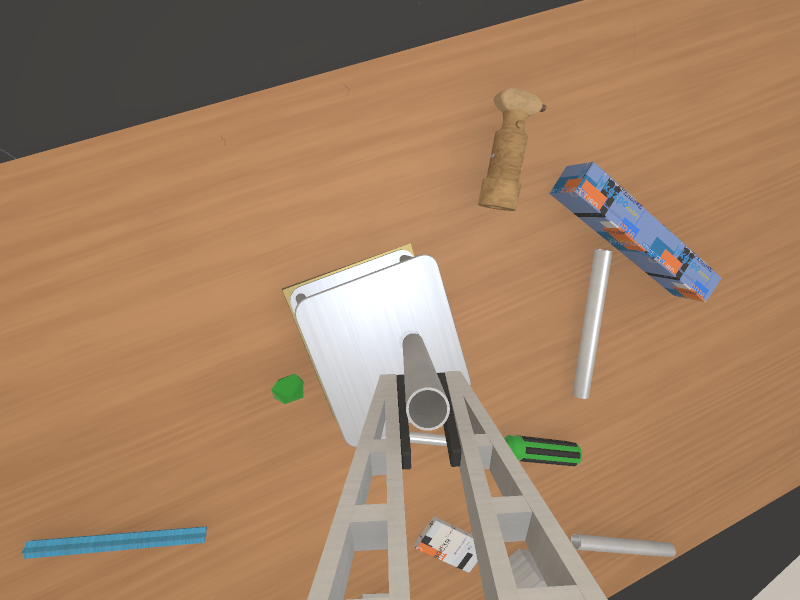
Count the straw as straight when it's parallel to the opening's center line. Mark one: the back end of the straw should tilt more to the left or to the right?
right
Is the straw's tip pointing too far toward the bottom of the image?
Yes
